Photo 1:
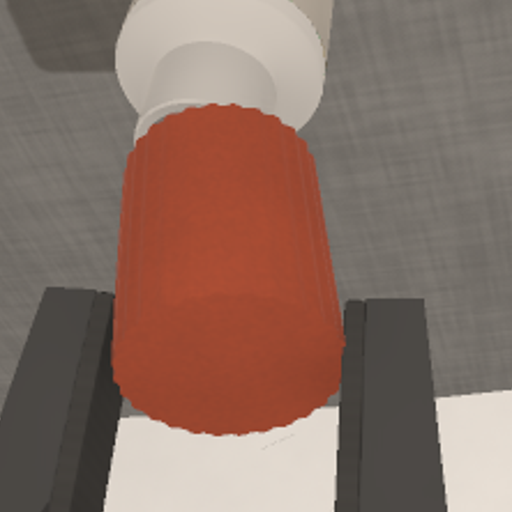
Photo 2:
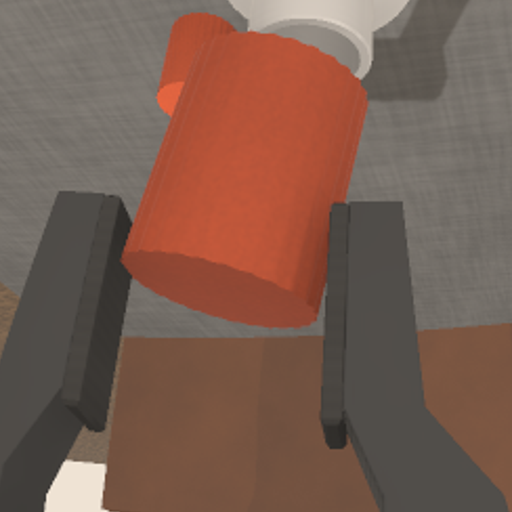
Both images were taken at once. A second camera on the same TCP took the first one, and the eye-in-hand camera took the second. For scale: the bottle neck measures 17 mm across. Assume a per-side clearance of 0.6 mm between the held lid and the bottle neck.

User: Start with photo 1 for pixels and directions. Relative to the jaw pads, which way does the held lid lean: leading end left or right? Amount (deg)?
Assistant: left, 10.6°

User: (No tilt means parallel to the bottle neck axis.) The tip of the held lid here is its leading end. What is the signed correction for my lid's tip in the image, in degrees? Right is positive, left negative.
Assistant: 8.7°

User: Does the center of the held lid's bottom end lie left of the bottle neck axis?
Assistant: no

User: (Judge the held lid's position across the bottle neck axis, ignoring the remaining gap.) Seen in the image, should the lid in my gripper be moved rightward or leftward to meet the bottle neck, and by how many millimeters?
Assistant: Leftward, 3 mm

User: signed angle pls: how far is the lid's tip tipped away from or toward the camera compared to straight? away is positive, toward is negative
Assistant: +7.3°
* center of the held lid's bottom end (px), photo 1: x=220, y=181
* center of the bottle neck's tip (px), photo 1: x=199, y=152
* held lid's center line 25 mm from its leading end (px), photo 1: x=228, y=342
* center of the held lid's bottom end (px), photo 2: x=279, y=85
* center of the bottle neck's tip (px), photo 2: x=308, y=58
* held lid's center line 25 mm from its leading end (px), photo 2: x=226, y=263
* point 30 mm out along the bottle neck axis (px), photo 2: x=291, y=266
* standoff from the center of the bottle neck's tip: 5 mm
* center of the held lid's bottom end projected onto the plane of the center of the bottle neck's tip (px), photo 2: x=282, y=57
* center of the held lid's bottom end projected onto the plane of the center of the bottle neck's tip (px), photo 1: x=226, y=154
